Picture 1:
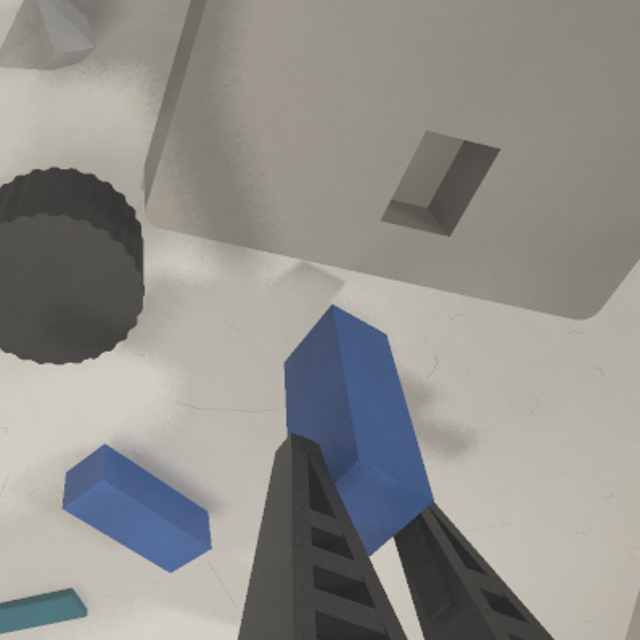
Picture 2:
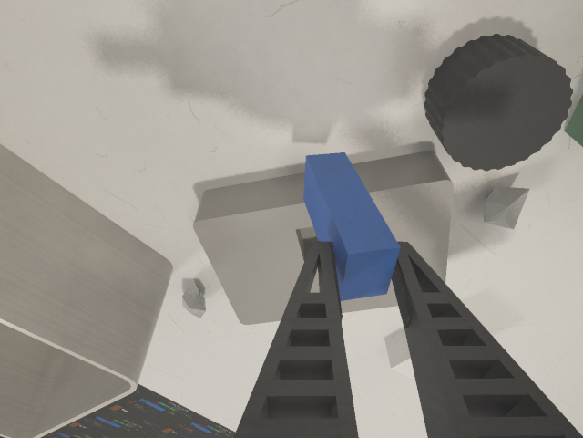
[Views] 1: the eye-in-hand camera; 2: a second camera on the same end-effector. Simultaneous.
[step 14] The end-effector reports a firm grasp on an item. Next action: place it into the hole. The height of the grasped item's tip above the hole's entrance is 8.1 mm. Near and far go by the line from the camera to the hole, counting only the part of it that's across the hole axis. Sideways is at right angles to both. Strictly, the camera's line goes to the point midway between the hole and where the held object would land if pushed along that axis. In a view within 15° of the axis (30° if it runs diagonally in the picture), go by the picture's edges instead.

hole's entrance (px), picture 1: (438, 186)
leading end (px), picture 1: (333, 348)
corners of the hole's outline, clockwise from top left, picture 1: (426, 130), (501, 149), (449, 237), (380, 221)
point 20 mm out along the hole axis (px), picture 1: (477, 232)
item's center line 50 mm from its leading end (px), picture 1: (359, 510)
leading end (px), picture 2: (323, 176)
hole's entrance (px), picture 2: (317, 243)
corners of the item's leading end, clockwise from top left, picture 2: (305, 155), (344, 152), (339, 195), (303, 199)
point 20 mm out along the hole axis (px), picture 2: (320, 275)
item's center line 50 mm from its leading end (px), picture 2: (367, 273)
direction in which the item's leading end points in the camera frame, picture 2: [-0.19, -0.64, 0.74]
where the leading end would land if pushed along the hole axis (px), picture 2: (322, 165)
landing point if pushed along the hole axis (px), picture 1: (325, 327)
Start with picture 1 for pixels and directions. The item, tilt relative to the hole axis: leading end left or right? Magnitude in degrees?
right, 5.1°
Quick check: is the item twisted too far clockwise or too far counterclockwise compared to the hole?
clockwise
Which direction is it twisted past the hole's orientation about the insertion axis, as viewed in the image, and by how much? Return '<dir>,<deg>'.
clockwise,13.0
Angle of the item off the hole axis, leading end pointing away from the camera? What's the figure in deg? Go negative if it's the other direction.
9.7
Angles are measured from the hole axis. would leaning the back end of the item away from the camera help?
yes
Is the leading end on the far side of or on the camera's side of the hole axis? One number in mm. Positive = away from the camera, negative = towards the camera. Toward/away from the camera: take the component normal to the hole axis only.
22.6
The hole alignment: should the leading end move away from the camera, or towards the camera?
towards
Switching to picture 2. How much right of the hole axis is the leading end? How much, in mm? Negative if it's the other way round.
5.2
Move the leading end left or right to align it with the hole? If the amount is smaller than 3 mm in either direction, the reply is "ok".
left
